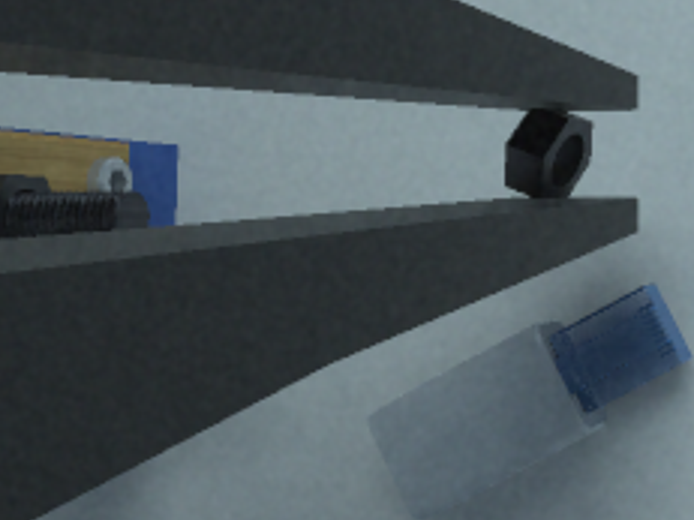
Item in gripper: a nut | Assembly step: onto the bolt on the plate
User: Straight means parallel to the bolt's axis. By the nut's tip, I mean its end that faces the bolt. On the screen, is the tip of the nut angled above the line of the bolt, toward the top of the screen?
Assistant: Yes
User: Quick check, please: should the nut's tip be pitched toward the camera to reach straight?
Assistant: Yes
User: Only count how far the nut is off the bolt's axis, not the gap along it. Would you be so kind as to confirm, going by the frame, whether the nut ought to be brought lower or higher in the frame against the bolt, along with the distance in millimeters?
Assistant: Lower, 8 mm
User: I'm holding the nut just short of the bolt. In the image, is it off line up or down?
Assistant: up
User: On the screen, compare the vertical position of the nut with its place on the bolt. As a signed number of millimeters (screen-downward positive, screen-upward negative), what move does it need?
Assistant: +8 mm
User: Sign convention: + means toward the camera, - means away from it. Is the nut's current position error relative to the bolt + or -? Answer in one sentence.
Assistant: The error is -.
